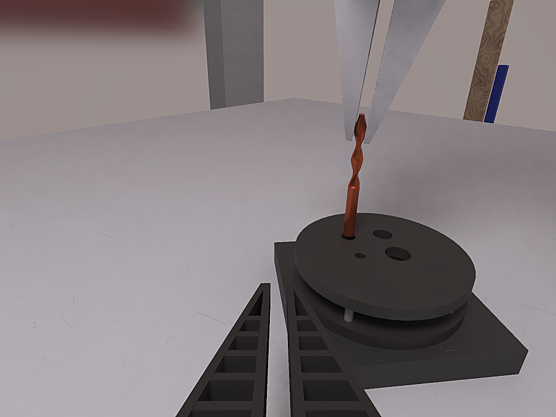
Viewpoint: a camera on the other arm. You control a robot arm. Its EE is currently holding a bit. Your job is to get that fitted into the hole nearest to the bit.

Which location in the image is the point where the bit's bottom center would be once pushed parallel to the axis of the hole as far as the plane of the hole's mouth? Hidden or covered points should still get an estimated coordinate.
(348, 237)
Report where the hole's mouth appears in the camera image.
(348, 236)
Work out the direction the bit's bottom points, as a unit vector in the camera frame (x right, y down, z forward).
[-0.01, 0.91, 0.42]
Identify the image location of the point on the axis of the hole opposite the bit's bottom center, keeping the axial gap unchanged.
(348, 233)
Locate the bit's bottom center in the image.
(348, 234)
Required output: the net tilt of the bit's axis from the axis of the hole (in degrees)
0 degrees
